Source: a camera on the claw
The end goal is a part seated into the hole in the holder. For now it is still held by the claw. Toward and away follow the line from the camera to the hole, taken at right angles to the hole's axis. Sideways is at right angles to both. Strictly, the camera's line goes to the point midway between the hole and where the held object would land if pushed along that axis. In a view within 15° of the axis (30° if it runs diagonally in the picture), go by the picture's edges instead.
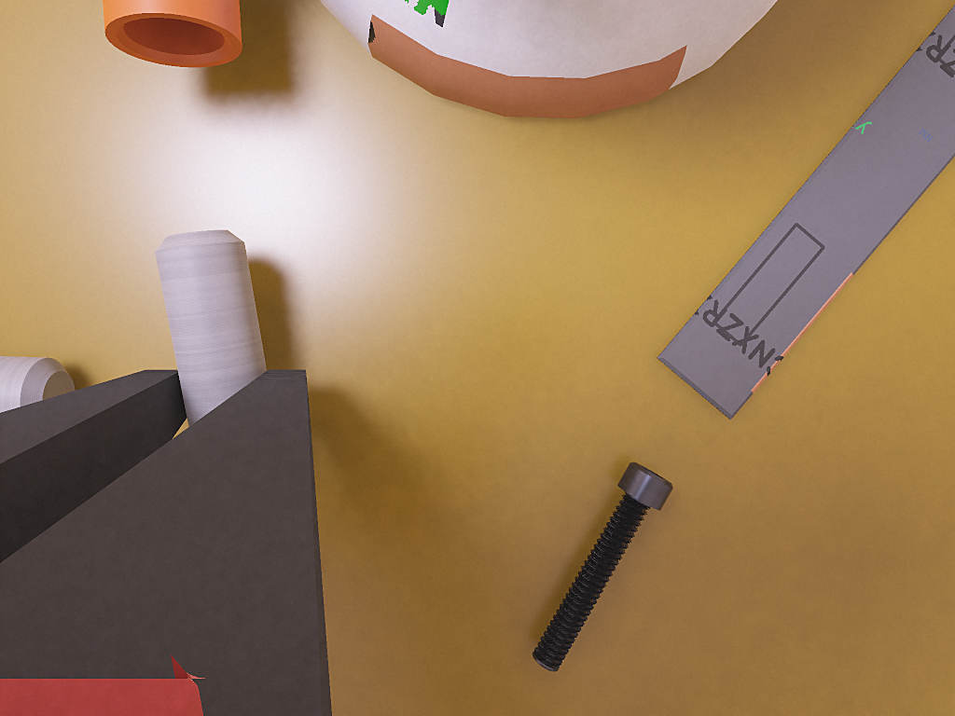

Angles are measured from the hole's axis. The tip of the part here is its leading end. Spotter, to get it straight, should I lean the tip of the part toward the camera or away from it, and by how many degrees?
Away from the camera, 5.3°

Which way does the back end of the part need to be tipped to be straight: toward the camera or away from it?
The back end needs to be tipped toward the camera.

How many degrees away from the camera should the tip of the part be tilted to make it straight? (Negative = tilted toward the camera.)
5.3°

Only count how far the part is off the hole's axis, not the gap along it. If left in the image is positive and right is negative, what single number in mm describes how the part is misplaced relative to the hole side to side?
-1.2 mm

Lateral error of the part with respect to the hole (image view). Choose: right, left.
Right

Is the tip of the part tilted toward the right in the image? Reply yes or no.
no

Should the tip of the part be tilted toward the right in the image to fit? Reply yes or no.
yes

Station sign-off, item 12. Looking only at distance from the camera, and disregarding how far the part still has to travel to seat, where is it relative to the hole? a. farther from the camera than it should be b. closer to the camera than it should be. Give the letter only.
a

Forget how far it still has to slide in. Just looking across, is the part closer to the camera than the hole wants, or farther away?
farther away
